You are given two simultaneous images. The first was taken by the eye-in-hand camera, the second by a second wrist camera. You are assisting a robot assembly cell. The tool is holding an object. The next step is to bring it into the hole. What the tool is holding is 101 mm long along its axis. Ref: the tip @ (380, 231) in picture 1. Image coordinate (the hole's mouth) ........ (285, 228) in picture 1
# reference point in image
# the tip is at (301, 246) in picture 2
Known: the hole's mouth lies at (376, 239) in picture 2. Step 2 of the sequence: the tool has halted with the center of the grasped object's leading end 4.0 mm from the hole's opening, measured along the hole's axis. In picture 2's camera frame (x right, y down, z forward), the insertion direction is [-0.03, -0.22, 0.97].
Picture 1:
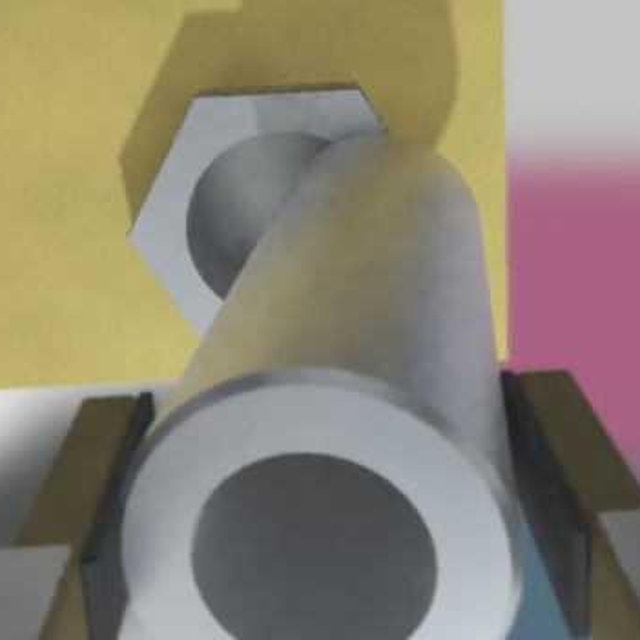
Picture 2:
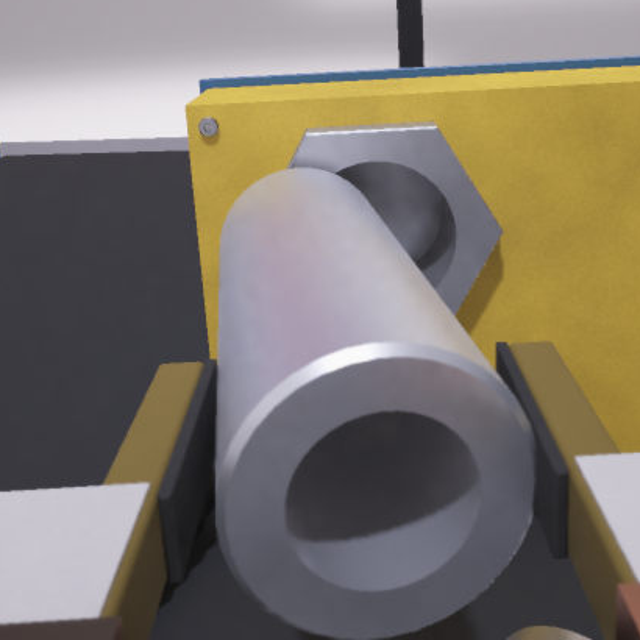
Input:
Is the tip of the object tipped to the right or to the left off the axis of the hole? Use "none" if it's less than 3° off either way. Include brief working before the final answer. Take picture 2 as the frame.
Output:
Tip at (301, 246)
50 mm back along its center line: (328, 328)
If it were straight, that would be at (289, 334)
The difference has a component of 39.1 px to the right
At about 5.56 px/mm, that's 39.1 / 5.56 = 7.0 mm
Its back end leans asin(7.0 / 50) = 8° that way, so its tip points to the left
Answer: Left
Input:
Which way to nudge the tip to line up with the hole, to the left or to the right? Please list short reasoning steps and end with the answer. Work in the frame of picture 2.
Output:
Tip at (301, 246), hole at (376, 239)
Gap along the axis ≈ 4.0 mm
Pushed straight in, it lands at (302, 241)
Its miss has a component of 74.7 px to the left
Scale that way ≈ 4.03 px/mm
Offset = 74.7 / 4.03 = 18.5 mm
Answer: Right
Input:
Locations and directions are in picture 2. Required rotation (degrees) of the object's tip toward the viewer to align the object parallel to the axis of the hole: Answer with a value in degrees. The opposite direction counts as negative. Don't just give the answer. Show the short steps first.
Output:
Tip at (301, 246)
50 mm back along its center line: (328, 328)
If it were straight, that would be at (289, 334)
The difference has a component of 3.9 px toward the viewer
At about 5.16 px/mm, that's 3.9 / 5.16 = 0.8 mm
Its back end leans asin(0.8 / 50) = 1° that way, so its tip points away from the viewer
Answer: 1
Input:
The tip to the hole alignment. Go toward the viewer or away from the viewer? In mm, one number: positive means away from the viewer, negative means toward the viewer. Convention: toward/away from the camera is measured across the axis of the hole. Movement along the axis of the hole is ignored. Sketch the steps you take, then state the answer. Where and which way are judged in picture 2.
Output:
Picture 2: tip at (301, 246), hole at (376, 239)
Picture 1: tip at (380, 231), hole at (285, 228)
Let g be the gap along the axis, d the offset away from picture 2's camera, and s the offset to the right in picture 2
s ≈ -18.5 mm
In picture 2 it looks -1.2 mm out along the axis: 0.31 g + 0.94 d + 0.15 s = -1.2
In picture 1 it looks -0.4 mm out along the axis: 0.29 g - 0.95 d + 0.07 s = -0.4
Solving: g = 4.1 mm, d = 0.3 mm
Answer: -0.3
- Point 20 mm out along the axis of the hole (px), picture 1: (283, 261)
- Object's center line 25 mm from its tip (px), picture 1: (370, 277)
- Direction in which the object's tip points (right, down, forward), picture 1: [0.11, -0.24, 0.97]
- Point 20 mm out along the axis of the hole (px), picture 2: (381, 266)
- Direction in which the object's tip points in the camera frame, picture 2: [-0.17, -0.20, 0.96]
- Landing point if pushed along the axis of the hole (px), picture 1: (378, 225)
